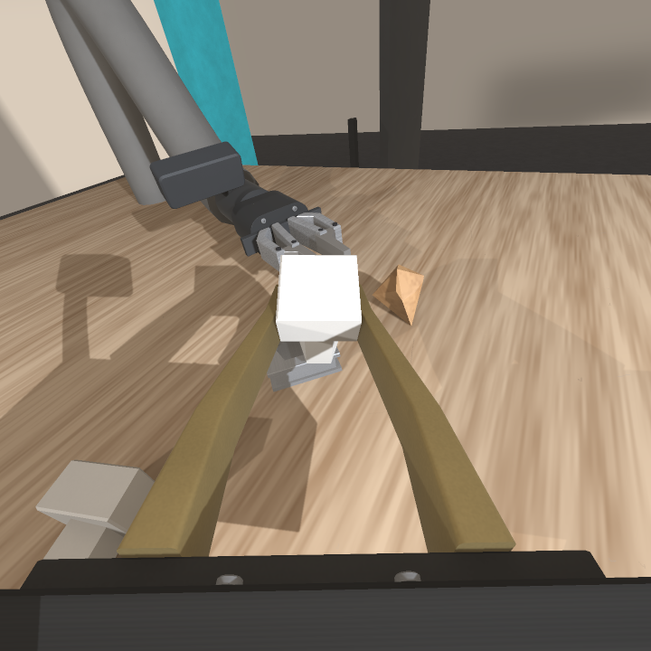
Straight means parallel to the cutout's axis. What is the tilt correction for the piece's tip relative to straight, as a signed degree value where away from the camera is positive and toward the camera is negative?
-22°
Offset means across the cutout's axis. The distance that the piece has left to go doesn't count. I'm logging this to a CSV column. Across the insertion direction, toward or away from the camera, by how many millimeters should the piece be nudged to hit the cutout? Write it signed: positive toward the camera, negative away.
-14.7
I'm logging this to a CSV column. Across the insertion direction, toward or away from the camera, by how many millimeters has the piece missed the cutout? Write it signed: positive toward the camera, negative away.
14.7
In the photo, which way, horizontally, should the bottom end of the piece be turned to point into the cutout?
Right
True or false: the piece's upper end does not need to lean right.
true
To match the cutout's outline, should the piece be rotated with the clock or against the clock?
against
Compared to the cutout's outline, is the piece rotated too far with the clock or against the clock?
with
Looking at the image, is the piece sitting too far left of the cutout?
No
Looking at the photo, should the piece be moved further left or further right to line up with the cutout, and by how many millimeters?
Further left, 16.8 mm
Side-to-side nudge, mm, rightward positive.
-16.8 mm
